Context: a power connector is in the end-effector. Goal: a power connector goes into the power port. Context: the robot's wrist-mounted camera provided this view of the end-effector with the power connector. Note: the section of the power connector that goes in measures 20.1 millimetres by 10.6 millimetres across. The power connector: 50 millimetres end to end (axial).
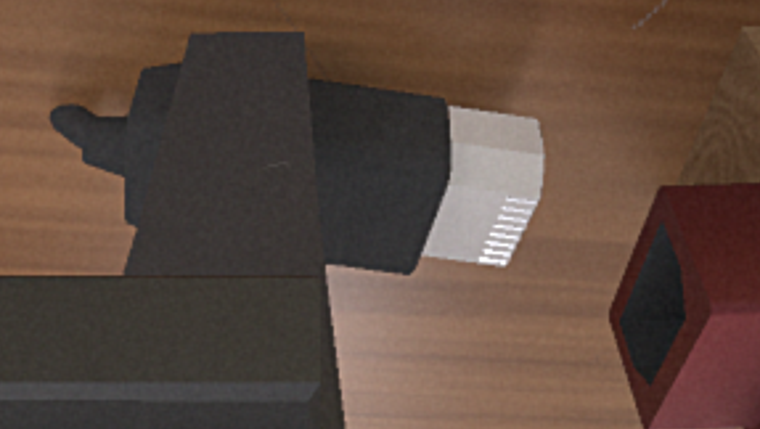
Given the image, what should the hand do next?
Swing the power connector's rear end 10° toward the bottom of the picture and 4° further from the camera, pivoting on its tip. Move the power connector 14.0 mm toward the bottom of the picture and 11.5 mm nearer to the camera. Then slide it straight in.
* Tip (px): (519, 202)
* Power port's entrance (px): (652, 312)
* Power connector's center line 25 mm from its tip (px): (329, 175)
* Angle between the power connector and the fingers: 93°
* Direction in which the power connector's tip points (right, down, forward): [0.99, 0.14, 0.04]
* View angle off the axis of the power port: 69°
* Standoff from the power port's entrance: 11.7 mm
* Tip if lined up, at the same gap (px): (551, 316)
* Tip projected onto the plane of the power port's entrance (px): (609, 199)
